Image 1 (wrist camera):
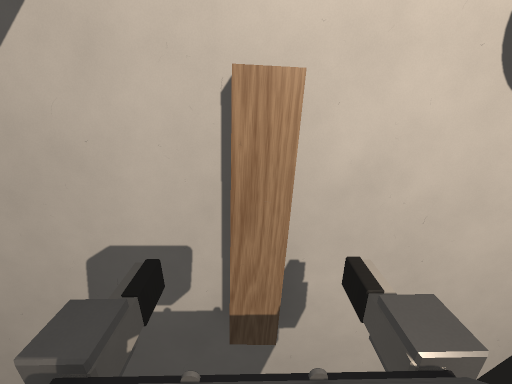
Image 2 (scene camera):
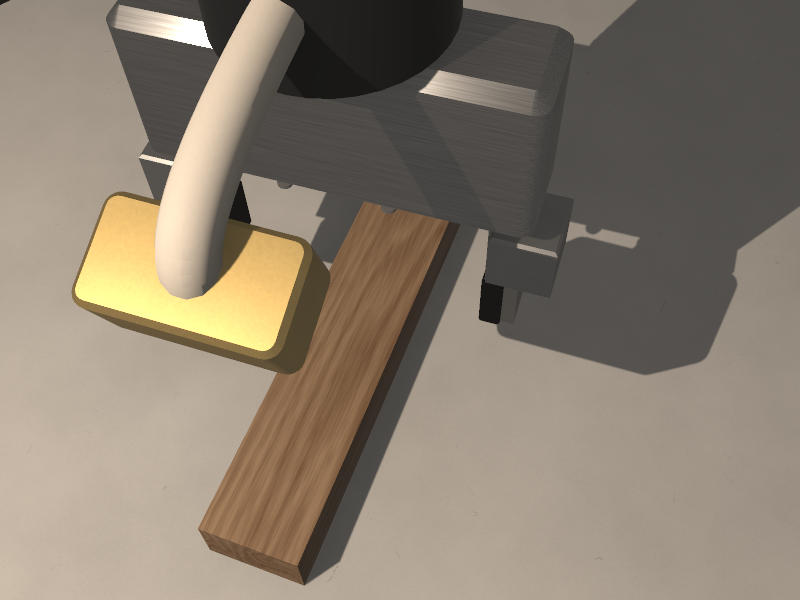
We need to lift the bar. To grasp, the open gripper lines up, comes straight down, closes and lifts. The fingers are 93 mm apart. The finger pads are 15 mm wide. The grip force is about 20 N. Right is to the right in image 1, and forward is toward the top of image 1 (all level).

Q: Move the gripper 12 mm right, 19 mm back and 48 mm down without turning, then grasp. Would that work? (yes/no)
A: yes

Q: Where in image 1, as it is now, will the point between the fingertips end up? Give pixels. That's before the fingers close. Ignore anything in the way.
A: [269, 249]

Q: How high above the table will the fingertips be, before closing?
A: 8 mm
